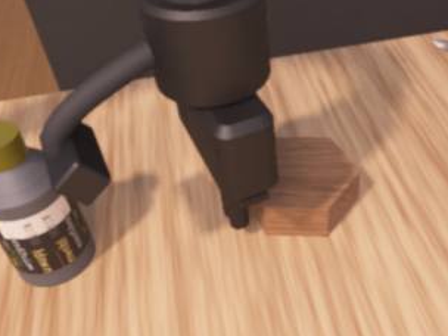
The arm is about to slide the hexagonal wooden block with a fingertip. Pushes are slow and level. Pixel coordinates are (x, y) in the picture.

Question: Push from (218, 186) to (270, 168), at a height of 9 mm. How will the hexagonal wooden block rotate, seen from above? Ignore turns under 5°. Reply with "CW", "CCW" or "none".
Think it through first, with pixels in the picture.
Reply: In the picture, it goes mostly right.
The center of mass is at (299, 184). Projected to the push's height, it's at (299, 190).
The push's line passes above the center of mass.
Pushing right, above the center of mass, turns it clockwise.
Answer: CW
